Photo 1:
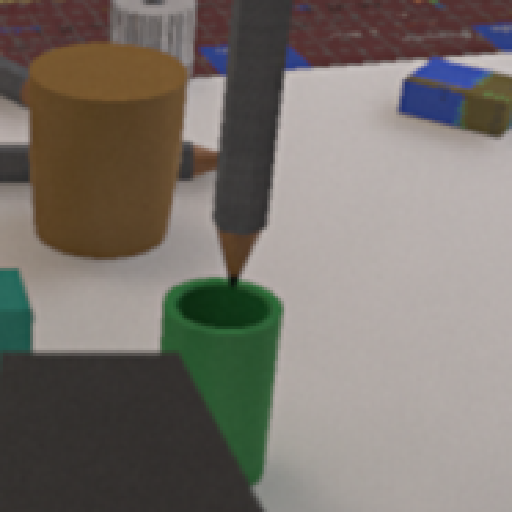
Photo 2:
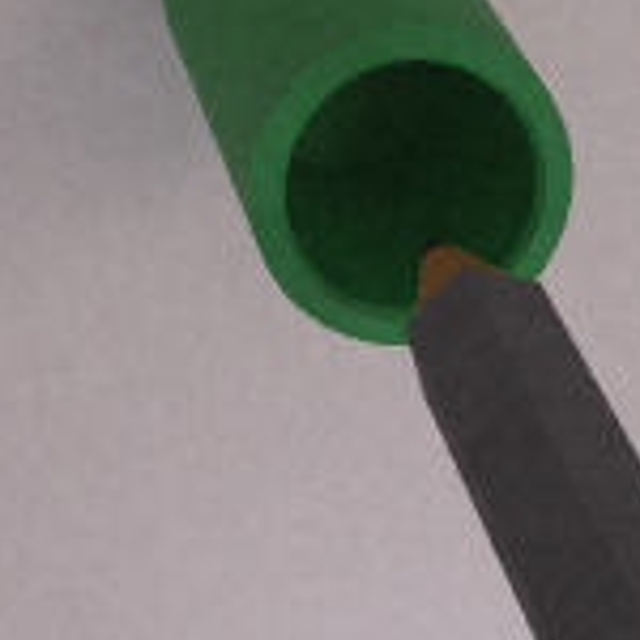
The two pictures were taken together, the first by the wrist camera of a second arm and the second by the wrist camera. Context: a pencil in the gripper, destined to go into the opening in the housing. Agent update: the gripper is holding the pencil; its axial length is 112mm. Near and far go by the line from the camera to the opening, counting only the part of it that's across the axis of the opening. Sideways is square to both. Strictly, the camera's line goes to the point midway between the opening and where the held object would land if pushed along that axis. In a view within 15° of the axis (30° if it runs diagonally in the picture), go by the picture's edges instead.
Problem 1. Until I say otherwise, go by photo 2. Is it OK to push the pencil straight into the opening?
Yes. It's lined up and straight, so guide it straight in.
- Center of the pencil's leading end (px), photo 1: (232, 286)
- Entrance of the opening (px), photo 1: (222, 304)
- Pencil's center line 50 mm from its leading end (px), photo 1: (259, 29)
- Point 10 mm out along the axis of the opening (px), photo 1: (227, 257)
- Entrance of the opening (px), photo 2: (414, 193)
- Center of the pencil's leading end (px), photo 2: (432, 243)
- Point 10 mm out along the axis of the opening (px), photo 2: (451, 263)
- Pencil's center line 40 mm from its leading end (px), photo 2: (603, 580)
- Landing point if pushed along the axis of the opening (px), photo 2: (421, 222)
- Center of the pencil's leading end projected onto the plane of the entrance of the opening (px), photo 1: (231, 301)
